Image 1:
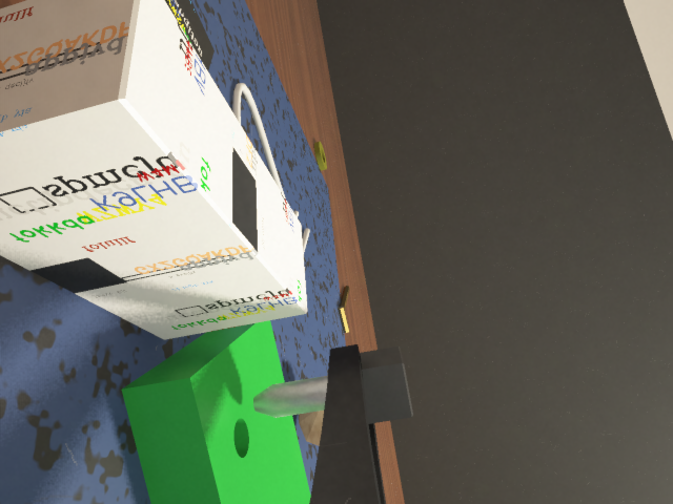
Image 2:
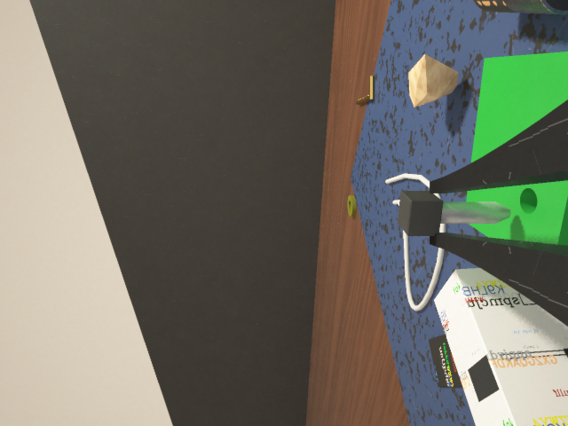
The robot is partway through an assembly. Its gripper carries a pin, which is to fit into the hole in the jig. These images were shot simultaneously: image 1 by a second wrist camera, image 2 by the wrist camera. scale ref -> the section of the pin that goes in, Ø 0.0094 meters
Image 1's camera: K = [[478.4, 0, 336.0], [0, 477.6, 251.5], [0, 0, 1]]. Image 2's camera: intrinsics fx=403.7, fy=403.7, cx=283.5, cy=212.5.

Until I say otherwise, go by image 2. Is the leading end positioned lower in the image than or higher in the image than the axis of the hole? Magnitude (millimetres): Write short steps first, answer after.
Leading end at (507, 212), hole at (528, 200)
Gap along the axis ≈ 3.9 mm
Pushed straight in, it lands at (516, 212)
Its miss has a component of 10.8 px toward the bottom of the picture
Scale that way ≈ 2.38 px/mm
Offset = 10.8 / 2.38 = 4.5 mm
So: lower, 4.5 mm

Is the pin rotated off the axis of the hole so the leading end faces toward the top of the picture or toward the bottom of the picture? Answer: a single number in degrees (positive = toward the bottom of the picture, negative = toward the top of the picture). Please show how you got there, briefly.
Leading end at (507, 212)
30 mm back along its center line: (438, 212)
If it were straight, that would be at (440, 216)
The difference has a component of 3.3 px toward the top of the picture
At about 2.34 px/mm, that's 3.3 / 2.34 = 1.4 mm
Its back end leans asin(1.4 / 30) = 3° that way, so its leading end points toward the bottom of the picture
So: 3

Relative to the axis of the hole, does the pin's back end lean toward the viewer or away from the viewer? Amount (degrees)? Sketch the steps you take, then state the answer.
Leading end at (507, 212)
30 mm back along its center line: (438, 212)
If it were straight, that would be at (440, 216)
The difference has a component of 2.0 px away from the viewer
At about 1.05 px/mm, that's 2.0 / 1.05 = 1.9 mm
Its back end leans asin(1.9 / 30) = 4° that way, so its leading end points toward the viewer
So: away, 4°

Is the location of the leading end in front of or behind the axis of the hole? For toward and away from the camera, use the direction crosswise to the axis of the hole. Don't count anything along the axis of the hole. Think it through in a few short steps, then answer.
Image 2: leading end at (507, 212), hole at (528, 200)
Image 1: leading end at (255, 403), hole at (241, 437)
Let g be the gap along the axis, d the offset away from image 2's camera, and s the offset downward in image 2
s ≈ 4.6 mm
In image 2 it looks 7.7 mm out along the axis: 0.82 g + 0.57 d - 0.01 s = 7.7
In image 1 it looks -8.7 mm across the axis (down is positive): -0.69 d - 0.72 s = -8.7
Solving: g = 4.0 mm, d = 7.8 mm
So: behind
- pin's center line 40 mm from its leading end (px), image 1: (390, 382)
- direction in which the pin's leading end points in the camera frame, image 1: [-0.98, 0.18, 0.08]
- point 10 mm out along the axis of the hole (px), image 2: (504, 202)
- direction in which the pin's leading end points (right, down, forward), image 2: [1.00, 0.00, 0.00]
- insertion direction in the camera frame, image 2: [1.00, -0.05, 0.07]
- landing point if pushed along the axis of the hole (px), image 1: (243, 405)

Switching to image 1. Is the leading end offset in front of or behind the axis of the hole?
behind

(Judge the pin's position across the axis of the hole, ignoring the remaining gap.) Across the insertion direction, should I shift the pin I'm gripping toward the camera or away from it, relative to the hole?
I should shift it toward the camera.
